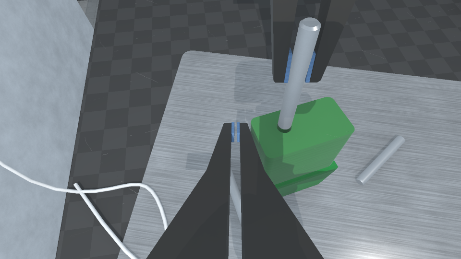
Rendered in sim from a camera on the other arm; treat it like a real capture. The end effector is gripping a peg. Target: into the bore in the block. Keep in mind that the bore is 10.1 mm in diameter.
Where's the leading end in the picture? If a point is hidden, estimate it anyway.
[284, 124]

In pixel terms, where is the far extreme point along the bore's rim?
[285, 121]

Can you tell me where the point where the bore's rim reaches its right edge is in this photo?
[291, 128]

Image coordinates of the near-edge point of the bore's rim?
[282, 132]

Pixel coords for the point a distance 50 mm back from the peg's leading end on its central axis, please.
[298, 69]

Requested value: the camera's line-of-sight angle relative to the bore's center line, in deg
35°

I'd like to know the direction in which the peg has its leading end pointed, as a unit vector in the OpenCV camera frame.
[0.03, 0.56, 0.83]

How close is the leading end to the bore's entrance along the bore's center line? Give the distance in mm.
1.8 mm

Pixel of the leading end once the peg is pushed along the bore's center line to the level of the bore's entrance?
[284, 126]

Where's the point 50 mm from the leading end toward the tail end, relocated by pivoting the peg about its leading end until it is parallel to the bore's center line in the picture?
[298, 69]

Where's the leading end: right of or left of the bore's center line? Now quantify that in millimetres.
Left, 0.1 mm

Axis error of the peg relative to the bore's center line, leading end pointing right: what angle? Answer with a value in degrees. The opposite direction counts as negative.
0
